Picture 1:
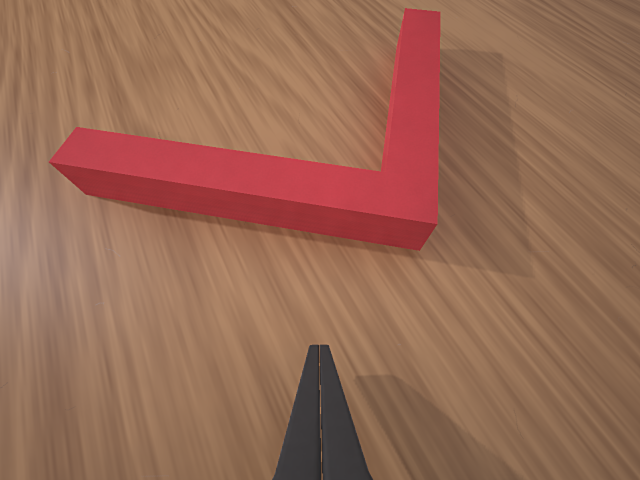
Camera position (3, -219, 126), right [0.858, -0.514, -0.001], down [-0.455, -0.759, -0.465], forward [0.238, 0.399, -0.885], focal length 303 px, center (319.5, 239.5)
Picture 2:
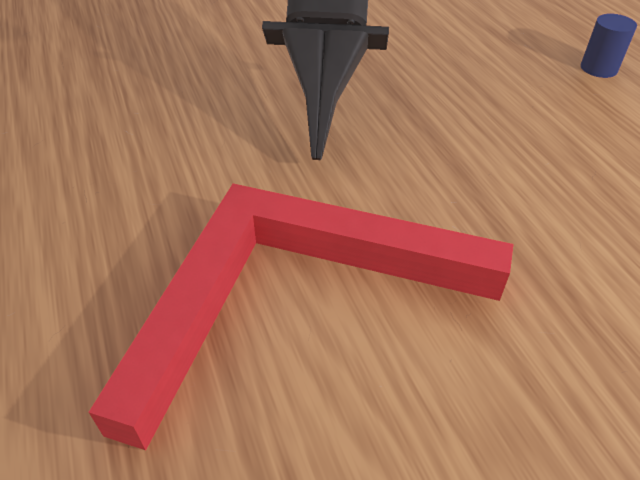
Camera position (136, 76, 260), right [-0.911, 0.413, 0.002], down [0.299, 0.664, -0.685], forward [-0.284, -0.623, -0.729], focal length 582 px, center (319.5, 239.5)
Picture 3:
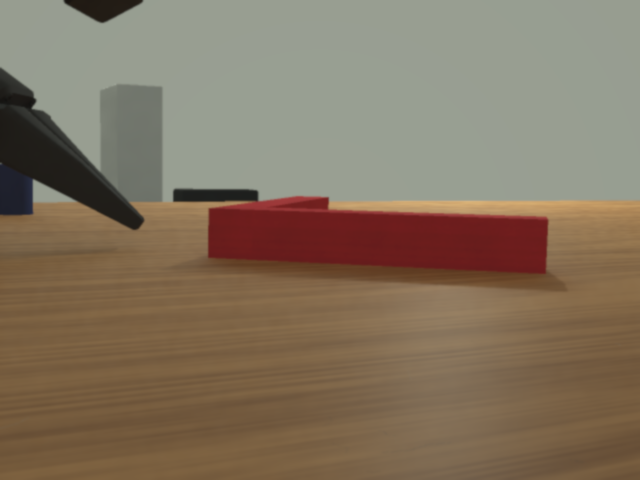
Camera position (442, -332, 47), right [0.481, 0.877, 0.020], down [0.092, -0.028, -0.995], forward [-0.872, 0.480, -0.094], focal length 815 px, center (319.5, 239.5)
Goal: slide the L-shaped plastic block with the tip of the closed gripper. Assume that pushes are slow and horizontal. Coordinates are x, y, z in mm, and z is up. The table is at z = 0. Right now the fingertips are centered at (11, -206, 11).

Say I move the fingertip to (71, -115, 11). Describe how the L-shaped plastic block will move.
It slides along with almost no turn.
